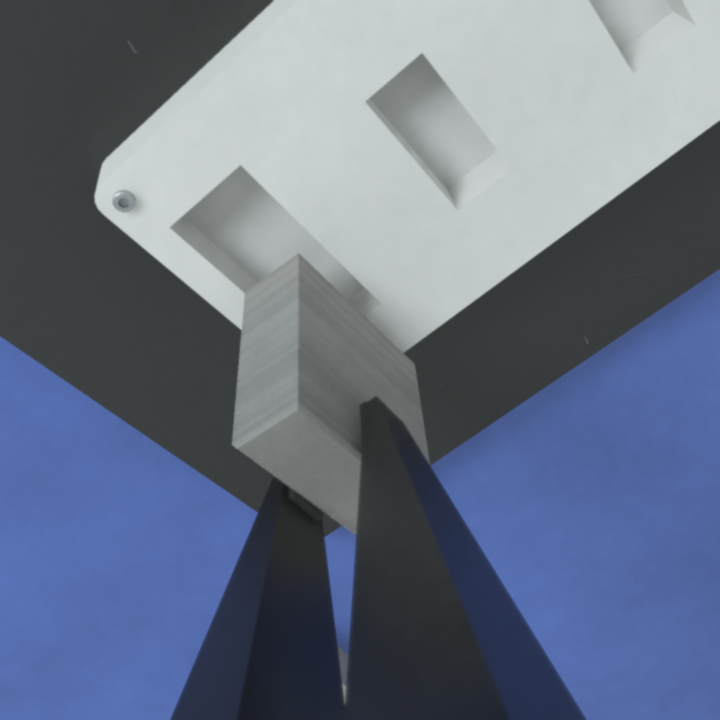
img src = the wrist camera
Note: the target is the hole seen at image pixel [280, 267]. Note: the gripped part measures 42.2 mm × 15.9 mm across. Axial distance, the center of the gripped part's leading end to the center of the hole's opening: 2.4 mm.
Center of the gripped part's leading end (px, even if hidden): (333,327)
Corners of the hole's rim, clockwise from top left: (169,227), (240,164), (381,303), (314,354)
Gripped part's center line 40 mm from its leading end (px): (338,453)
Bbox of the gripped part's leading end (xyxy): [250, 255, 409, 390]
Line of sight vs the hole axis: 30°
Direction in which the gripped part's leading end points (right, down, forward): [-0.05, -0.65, 0.76]
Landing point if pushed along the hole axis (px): (332,321)
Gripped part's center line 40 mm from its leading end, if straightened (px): (357,442)

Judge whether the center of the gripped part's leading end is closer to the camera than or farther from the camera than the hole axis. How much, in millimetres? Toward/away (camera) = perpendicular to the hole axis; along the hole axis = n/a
Farther, 17 mm

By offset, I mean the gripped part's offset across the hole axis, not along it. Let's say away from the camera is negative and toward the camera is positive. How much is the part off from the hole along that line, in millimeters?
-17 mm

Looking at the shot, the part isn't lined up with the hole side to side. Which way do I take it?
Left

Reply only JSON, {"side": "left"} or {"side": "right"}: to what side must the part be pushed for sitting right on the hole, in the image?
{"side": "left"}

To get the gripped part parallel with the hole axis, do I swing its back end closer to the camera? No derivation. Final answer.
Yes

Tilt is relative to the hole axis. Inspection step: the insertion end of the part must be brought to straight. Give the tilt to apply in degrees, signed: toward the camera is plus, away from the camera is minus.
-4°

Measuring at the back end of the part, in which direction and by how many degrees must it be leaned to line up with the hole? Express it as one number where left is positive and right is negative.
-6°

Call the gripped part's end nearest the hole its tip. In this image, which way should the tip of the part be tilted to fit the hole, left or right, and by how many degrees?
Left, 6 degrees
